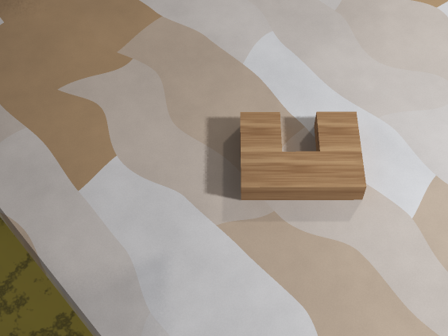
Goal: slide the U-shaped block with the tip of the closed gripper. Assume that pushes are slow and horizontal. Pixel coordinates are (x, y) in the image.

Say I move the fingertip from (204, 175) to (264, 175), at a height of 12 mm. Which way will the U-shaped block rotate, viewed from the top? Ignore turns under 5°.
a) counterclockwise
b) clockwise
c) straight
a
